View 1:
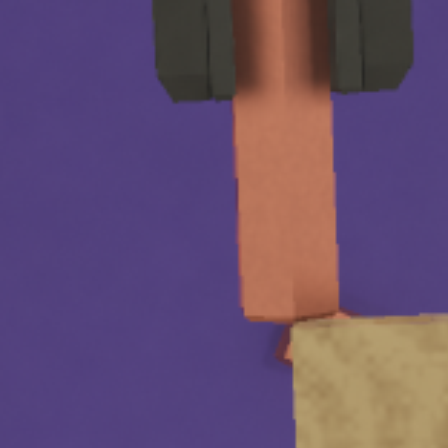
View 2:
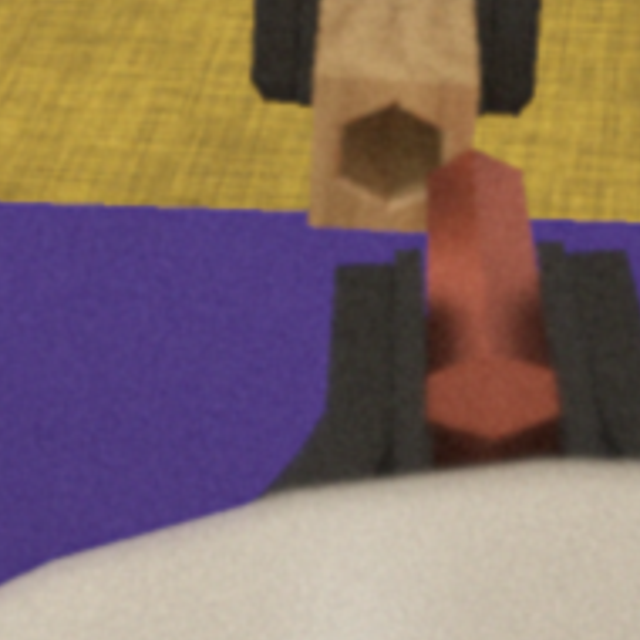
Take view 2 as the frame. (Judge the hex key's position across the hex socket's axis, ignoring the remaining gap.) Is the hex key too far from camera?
Yes
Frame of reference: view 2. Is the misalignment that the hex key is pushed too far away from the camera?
Yes
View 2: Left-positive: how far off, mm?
-6.3 mm
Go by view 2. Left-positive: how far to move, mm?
6.3 mm
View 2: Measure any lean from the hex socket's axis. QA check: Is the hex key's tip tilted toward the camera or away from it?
The tip is tilted 7° away from the camera.
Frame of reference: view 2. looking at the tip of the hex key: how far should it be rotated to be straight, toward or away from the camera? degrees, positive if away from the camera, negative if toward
-7°
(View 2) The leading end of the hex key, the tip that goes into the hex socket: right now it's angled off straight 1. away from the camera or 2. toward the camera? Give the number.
1
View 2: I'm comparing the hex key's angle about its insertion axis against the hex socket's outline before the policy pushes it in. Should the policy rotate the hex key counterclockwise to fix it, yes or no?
No.
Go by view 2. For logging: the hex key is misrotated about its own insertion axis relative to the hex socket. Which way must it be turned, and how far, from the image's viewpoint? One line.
clockwise 7 degrees
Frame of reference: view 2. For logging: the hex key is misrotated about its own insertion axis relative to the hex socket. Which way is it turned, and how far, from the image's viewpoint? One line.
counterclockwise 7 degrees
